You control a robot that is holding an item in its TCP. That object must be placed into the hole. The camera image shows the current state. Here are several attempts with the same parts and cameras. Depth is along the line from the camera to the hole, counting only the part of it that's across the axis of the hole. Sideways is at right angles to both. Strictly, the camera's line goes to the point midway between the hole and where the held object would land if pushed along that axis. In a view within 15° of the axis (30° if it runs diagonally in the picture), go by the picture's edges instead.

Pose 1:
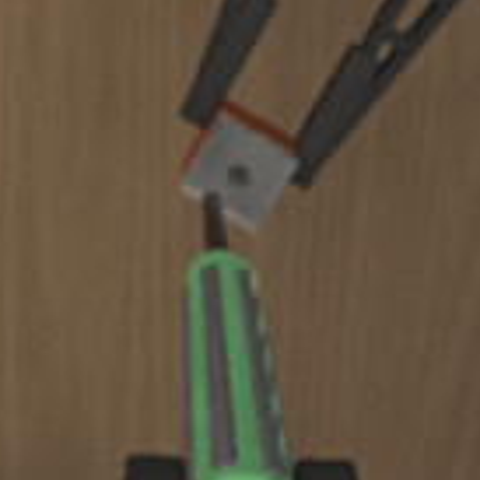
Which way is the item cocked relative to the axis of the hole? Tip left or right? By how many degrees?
Left, 2.1°

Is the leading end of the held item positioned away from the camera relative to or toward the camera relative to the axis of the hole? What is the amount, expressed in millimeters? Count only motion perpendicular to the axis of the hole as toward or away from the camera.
Away, 1 mm

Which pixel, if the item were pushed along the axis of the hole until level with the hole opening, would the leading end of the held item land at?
(212, 183)

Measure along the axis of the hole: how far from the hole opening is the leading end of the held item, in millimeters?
Hard to tell from this far: about 0 to 23 mm. A closer look would settle it.

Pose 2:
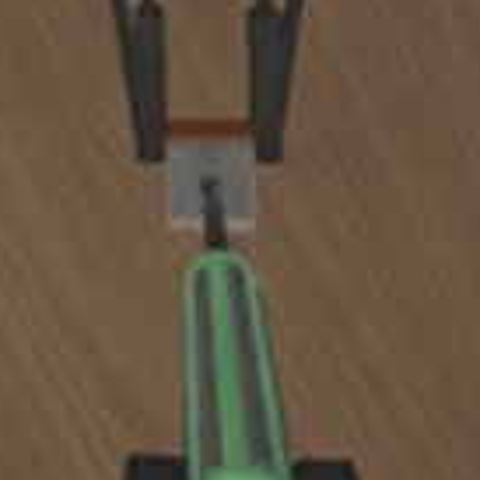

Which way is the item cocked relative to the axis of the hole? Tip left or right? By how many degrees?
0.0°

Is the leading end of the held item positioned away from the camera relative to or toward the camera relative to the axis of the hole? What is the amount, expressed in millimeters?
0 mm

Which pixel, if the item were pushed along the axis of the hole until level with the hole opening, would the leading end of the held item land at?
(210, 187)

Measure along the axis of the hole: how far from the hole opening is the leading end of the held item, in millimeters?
Hard to tell from this far: about 0 to 19 mm. A closer look would settle it.

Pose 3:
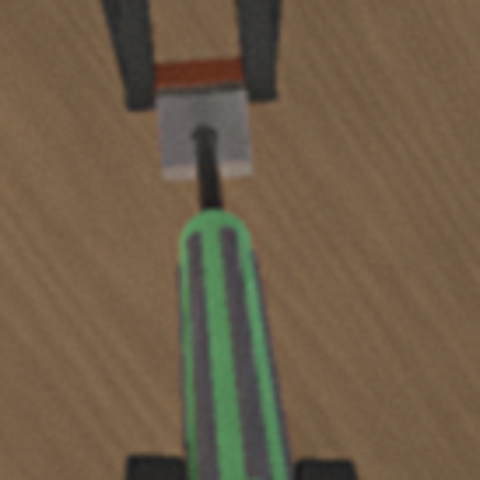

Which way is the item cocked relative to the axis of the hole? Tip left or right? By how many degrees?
Left, 0.2°

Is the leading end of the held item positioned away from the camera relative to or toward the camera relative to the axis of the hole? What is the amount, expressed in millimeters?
0 mm

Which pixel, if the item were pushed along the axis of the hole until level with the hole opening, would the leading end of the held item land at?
(204, 135)

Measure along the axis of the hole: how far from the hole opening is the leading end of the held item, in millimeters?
3 mm

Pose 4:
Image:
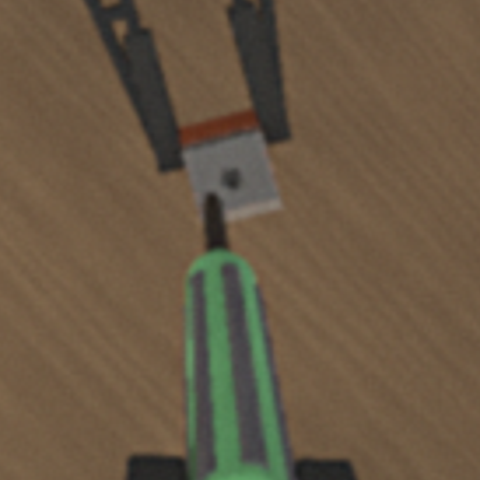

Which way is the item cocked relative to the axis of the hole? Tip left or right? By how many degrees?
Right, 1.4°

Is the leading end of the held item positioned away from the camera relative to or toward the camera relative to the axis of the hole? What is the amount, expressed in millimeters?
Toward, 5 mm

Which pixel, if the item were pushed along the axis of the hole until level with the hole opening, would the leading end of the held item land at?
(205, 162)

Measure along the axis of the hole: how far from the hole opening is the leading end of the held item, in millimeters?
Hard to tell from this far: about 9 to 40 mm. A closer look would settle it.

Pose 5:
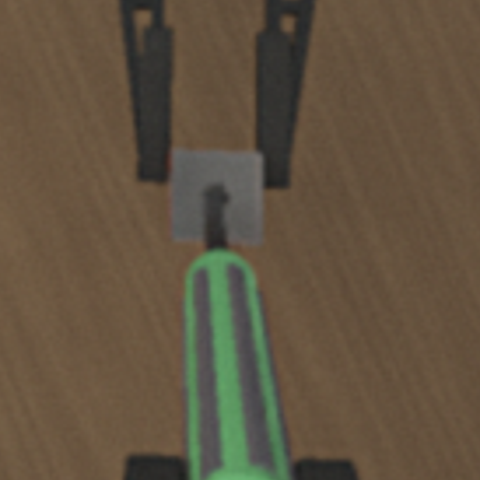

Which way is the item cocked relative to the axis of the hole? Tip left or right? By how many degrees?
Right, 1.5°

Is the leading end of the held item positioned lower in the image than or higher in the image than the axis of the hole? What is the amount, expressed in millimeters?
Lower, 1 mm

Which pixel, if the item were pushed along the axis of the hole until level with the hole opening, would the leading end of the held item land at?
(211, 201)

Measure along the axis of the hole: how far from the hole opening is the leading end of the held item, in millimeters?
Hard to tell when looking along the axis: about 0 to 10 mm. A look from the side would settle it.

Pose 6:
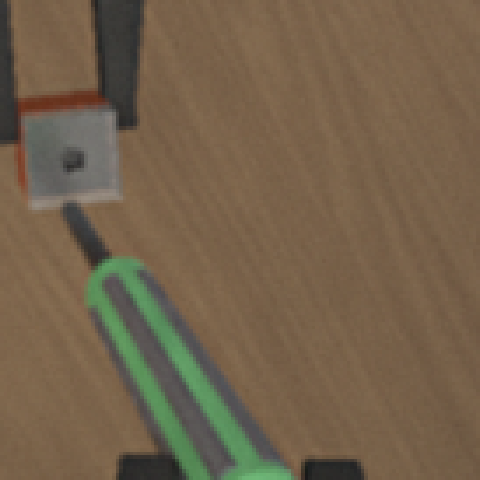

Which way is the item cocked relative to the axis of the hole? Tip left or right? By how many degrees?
Left, 0.7°

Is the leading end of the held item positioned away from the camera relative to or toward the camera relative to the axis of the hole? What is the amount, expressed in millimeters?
Away, 8 mm

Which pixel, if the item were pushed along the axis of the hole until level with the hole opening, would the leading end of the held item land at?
(70, 210)

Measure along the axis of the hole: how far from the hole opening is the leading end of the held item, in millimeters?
0 mm

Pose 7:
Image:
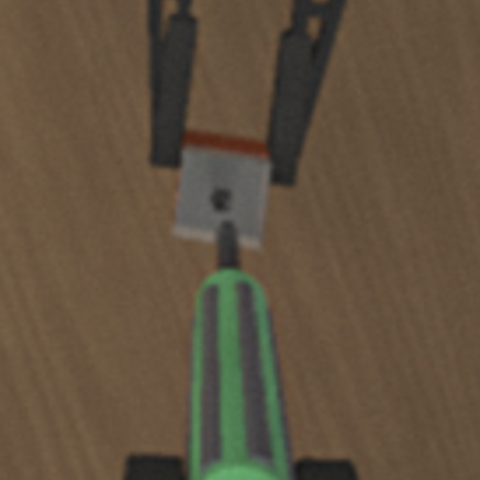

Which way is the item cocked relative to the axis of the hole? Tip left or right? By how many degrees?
Right, 0.7°

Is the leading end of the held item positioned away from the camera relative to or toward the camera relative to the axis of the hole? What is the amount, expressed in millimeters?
Away, 3 mm

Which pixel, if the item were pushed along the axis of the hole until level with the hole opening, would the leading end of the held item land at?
(225, 214)

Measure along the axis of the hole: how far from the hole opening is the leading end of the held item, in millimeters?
Hard to tell from this far: about 0 to 21 mm. A closer look would settle it.

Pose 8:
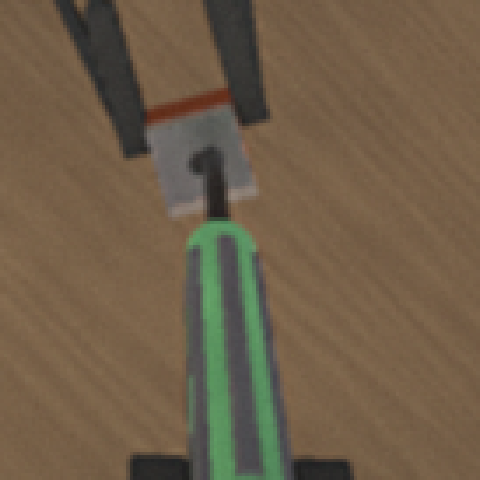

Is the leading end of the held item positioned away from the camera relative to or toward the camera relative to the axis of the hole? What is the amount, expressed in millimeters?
Toward, 2 mm

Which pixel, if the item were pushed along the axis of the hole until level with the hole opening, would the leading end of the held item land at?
(212, 154)

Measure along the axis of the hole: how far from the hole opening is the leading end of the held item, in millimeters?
Hard to tell from this far: about 0 to 9 mm. A closer look would settle it.
